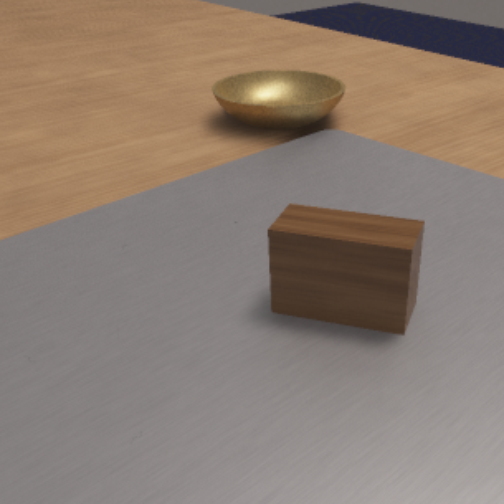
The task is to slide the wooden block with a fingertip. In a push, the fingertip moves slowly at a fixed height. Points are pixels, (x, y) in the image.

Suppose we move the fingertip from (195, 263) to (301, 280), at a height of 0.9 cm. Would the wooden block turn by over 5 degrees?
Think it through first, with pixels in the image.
In the image, it goes mostly right.
The center of mass is at (345, 268). Projected to the push's height, it's at (345, 287).
The push's line passes through the center of mass.
Pushing right, through the center of mass, slides it with almost no turn.
Answer: No
